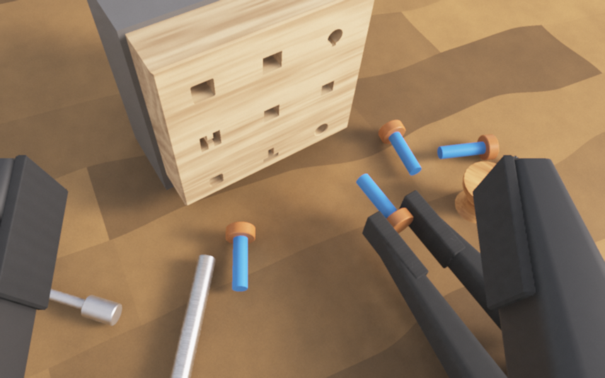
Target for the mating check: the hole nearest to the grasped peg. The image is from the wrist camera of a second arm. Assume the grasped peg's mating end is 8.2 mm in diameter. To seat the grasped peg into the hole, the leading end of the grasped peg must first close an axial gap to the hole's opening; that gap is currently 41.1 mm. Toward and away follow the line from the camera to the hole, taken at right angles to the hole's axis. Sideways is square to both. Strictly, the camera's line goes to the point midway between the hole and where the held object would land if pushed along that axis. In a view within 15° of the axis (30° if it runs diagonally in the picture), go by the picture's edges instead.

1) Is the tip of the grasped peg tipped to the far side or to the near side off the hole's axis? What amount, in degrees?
0°
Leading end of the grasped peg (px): (361, 178)
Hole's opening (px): (321, 129)
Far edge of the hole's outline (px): (323, 132)
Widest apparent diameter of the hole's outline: 15 px
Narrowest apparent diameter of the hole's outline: 7 px
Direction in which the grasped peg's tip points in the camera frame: [-0.54, -0.73, 0.42]
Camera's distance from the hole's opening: 31.3 cm
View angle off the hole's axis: 62°
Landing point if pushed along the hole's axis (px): (321, 129)
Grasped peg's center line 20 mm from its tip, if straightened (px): (383, 204)
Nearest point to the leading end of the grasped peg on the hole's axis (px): (361, 178)
